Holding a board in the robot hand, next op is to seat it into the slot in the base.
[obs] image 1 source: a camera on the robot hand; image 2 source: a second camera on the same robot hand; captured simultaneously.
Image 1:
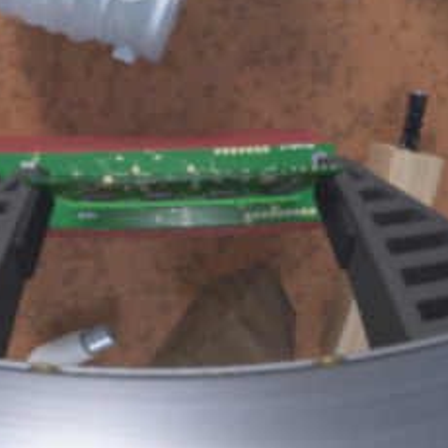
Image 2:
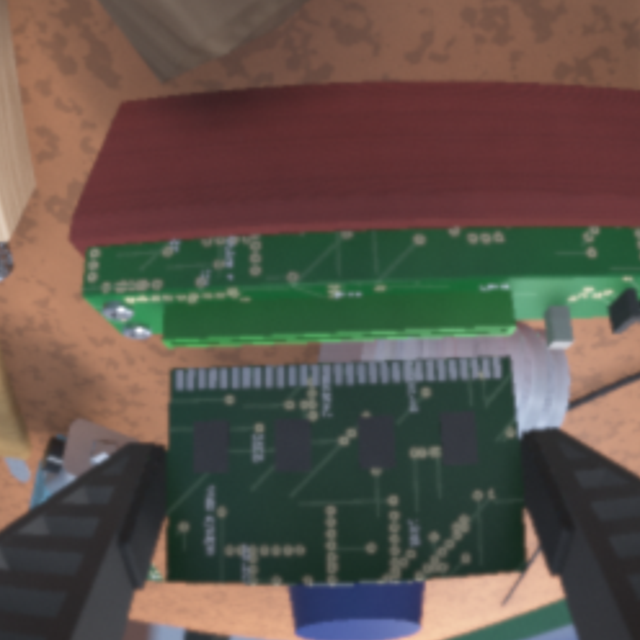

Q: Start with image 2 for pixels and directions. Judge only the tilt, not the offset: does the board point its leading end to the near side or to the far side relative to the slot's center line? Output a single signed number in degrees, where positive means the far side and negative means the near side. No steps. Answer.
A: 0

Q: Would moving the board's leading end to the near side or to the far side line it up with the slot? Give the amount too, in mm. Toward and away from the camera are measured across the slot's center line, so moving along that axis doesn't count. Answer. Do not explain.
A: far side, 0.1 mm

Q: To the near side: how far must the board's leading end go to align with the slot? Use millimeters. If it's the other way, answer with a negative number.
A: -0.1
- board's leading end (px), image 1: (183, 196)
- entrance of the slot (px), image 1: (184, 197)
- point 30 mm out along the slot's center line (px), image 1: (183, 184)
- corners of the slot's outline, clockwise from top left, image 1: (75, 195), (292, 189), (292, 196), (75, 203)
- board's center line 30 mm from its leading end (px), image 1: (183, 182)
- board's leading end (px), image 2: (340, 363)
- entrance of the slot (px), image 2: (339, 337)
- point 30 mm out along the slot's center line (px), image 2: (345, 507)
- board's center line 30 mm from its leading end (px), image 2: (345, 536)
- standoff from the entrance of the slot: 4.8 mm
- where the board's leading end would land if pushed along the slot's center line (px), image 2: (339, 337)
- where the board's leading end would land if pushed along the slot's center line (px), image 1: (184, 198)
